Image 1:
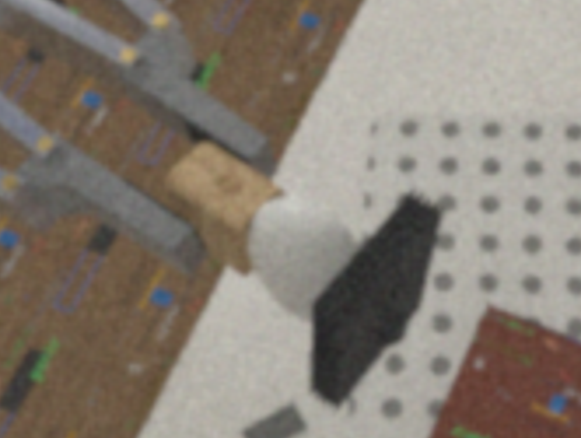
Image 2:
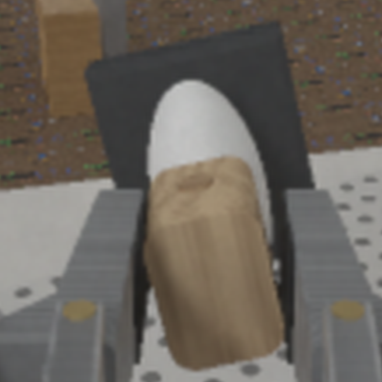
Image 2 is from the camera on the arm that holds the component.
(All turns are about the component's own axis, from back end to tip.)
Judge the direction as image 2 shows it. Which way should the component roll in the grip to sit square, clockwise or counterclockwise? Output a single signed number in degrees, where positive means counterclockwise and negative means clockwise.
-13

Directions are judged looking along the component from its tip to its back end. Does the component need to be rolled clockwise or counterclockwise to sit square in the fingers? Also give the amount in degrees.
Counterclockwise, 13 degrees

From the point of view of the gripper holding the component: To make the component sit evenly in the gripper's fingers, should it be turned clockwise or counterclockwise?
Clockwise

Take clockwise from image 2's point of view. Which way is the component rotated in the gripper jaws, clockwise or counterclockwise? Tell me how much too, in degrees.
Counterclockwise, 13 degrees
